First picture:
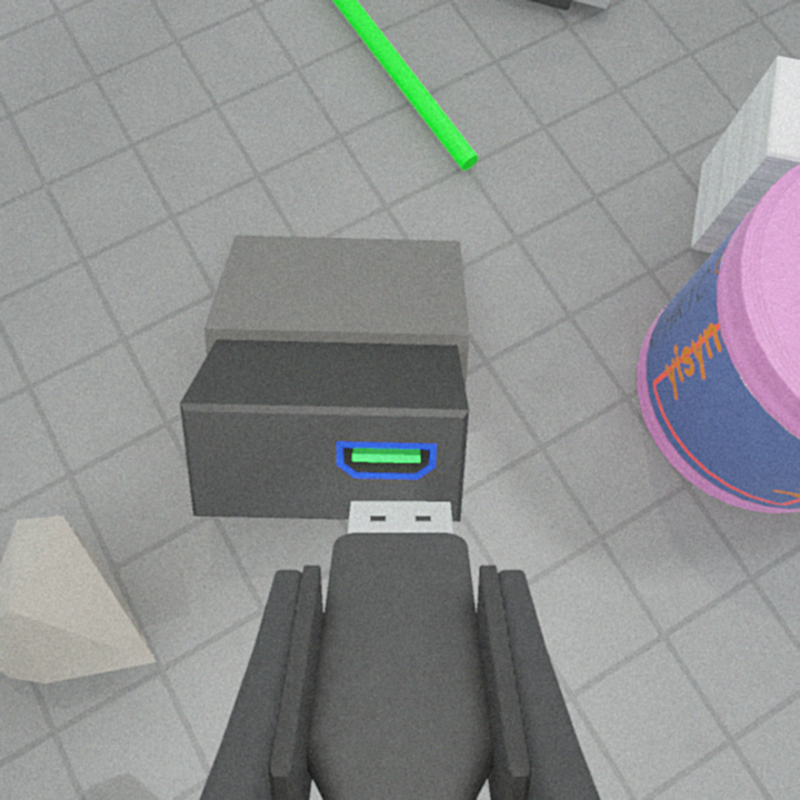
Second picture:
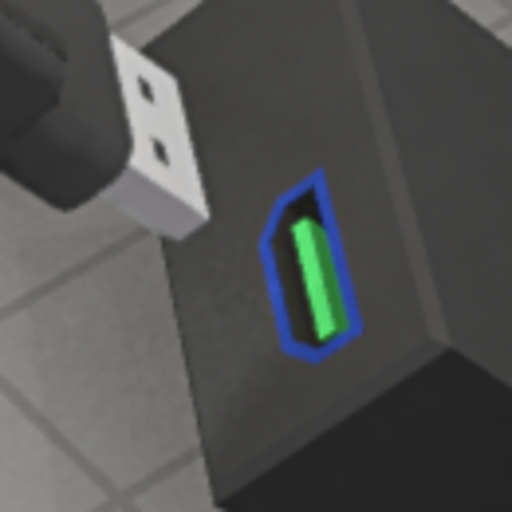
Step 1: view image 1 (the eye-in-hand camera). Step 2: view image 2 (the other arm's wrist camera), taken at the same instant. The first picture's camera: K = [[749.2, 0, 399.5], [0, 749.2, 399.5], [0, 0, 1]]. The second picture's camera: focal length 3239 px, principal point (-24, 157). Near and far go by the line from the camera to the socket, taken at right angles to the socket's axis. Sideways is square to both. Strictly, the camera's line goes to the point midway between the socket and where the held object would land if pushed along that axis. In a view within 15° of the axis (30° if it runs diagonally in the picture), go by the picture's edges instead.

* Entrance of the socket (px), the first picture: (386, 460)
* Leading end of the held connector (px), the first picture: (400, 513)
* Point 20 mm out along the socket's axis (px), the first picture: (384, 534)
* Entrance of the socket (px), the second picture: (306, 272)
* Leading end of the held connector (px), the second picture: (169, 167)
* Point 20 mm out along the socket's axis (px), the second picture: (123, 149)
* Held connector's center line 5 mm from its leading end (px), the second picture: (121, 134)
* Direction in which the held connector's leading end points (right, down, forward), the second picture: [0.69, 0.46, 0.56]
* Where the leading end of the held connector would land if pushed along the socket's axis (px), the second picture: (335, 279)
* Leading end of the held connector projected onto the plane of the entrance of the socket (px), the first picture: (400, 449)
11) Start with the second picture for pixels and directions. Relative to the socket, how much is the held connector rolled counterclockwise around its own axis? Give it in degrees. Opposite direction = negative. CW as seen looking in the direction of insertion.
+1
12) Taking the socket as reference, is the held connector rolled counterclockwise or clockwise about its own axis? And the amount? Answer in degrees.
Counterclockwise, 1°
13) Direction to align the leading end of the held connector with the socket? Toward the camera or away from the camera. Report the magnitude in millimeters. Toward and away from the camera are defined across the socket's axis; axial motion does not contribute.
Away, 3.1 mm
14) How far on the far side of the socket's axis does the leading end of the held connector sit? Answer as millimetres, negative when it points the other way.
-3.1
